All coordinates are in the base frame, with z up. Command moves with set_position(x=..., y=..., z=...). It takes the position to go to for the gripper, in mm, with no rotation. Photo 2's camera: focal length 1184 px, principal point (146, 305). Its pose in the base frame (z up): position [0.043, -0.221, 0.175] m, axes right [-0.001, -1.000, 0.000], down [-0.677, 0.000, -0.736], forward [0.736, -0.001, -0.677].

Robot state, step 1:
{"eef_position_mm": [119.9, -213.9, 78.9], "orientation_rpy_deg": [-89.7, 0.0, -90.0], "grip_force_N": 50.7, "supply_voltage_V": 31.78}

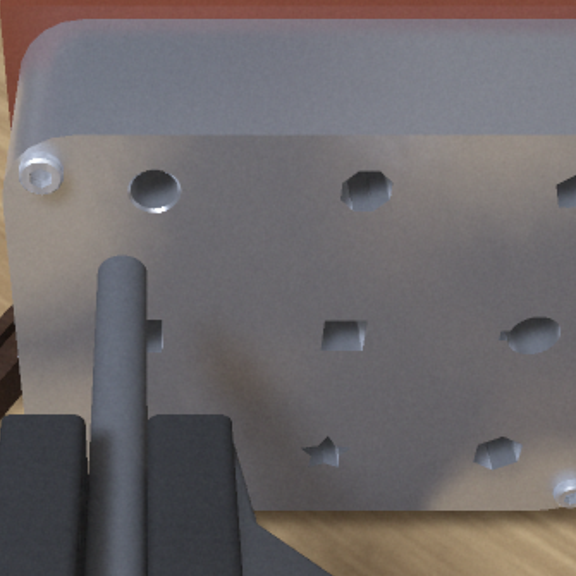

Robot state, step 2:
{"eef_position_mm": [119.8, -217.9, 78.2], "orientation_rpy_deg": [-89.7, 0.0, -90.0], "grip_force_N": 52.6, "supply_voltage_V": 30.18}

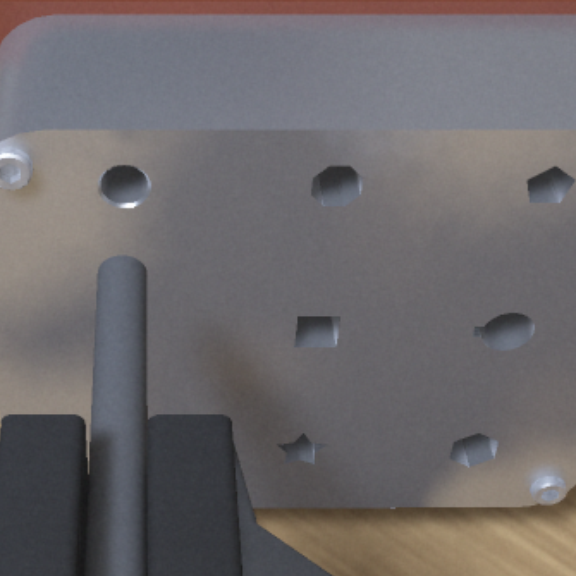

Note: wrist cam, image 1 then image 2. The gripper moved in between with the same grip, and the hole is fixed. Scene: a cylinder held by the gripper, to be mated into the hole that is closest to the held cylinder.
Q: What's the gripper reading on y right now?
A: -217.9
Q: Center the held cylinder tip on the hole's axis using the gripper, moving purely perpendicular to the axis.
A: set_position(x=119.8, y=-217.9, z=78.2)
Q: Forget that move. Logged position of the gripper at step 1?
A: [119.9, -213.9, 78.9]
